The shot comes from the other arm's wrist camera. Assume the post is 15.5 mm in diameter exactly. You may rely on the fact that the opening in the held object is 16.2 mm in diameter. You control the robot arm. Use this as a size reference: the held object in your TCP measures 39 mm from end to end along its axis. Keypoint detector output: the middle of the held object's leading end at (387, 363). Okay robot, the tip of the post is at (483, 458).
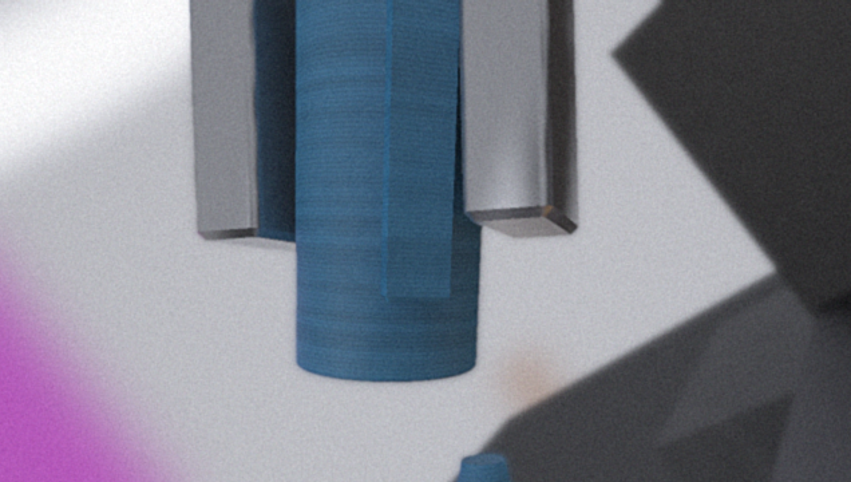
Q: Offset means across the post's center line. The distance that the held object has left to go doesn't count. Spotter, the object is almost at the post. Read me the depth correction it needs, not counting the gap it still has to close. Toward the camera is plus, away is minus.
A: +4.5 mm
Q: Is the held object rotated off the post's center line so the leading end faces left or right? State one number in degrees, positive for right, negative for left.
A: -4
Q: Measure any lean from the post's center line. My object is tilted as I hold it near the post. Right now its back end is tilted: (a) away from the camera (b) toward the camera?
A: b
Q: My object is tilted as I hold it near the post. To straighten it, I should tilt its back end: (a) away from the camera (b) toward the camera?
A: a
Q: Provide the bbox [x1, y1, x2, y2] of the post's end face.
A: [460, 453, 505, 464]
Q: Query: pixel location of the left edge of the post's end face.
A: (460, 459)
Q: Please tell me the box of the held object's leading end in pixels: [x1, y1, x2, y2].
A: [295, 348, 476, 383]
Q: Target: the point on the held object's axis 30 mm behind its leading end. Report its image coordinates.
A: (394, 75)
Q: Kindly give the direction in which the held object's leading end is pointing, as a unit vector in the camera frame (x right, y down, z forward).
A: [-0.04, 0.99, 0.12]
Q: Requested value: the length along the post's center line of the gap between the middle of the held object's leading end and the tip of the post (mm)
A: 9.8 mm
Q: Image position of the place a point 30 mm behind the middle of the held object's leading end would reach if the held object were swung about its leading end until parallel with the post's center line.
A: (378, 83)
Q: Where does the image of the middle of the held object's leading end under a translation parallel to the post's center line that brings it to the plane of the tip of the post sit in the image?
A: (390, 452)
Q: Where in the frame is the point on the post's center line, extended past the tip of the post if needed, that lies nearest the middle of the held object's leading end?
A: (480, 364)
